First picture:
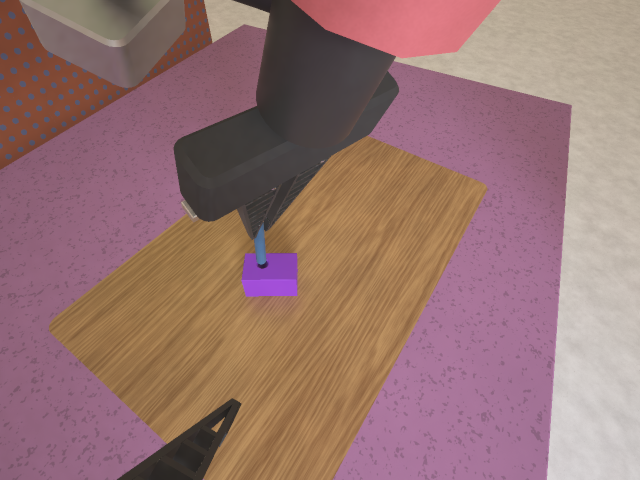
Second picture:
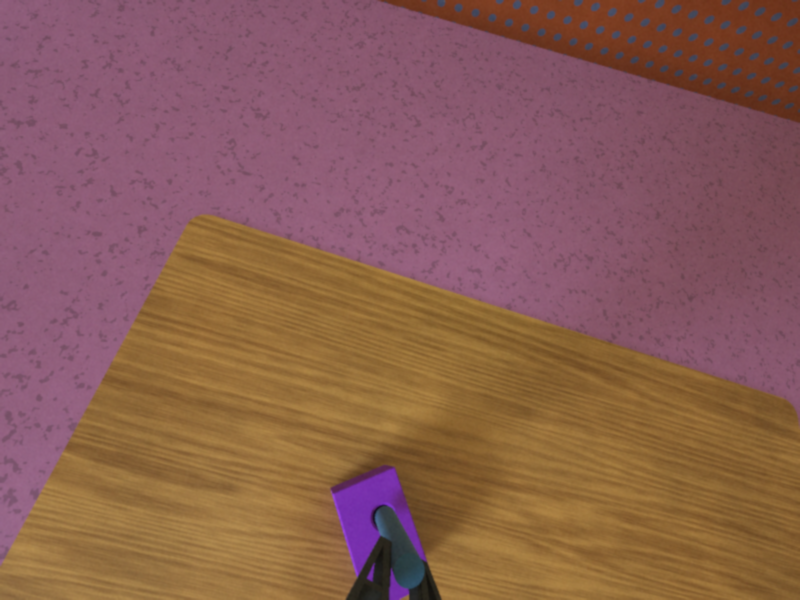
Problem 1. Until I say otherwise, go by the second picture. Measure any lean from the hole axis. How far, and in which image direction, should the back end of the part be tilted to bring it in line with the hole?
3° to the right
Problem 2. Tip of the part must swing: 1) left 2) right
1
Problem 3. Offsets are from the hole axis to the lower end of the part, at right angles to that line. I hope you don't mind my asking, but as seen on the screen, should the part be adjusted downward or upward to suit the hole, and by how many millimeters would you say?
Downward, 0.7 mm
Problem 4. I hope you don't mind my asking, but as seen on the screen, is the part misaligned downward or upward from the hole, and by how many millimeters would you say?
Upward, 0.7 mm
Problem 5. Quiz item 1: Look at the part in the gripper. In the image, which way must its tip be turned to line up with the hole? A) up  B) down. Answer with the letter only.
B
